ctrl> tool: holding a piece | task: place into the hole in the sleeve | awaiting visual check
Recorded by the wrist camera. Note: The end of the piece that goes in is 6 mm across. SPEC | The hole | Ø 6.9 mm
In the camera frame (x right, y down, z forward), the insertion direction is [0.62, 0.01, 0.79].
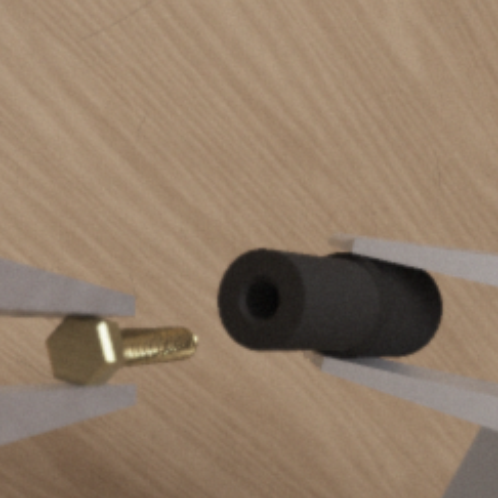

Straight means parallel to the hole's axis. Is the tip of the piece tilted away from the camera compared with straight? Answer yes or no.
yes

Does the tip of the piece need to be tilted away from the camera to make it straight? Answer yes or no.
no
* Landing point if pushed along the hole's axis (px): (191, 343)

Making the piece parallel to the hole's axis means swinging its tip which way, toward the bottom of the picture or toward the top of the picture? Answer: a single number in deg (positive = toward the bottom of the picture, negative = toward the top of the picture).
1
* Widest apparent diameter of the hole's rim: 40 px
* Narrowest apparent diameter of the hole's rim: 34 px
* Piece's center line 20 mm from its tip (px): (140, 346)
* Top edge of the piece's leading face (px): (182, 327)

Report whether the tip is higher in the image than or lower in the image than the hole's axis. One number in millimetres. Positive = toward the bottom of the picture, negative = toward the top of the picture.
8.0

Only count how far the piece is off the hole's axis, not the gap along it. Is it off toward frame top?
No
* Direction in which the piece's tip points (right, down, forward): [0.36, -0.01, 0.93]
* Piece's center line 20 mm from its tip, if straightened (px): (108, 343)

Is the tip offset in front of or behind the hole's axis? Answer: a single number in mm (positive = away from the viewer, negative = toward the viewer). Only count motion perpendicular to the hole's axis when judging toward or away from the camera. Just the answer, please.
14.0

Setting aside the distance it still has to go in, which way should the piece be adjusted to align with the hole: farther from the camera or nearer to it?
Nearer
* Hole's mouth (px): (260, 299)
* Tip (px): (182, 343)
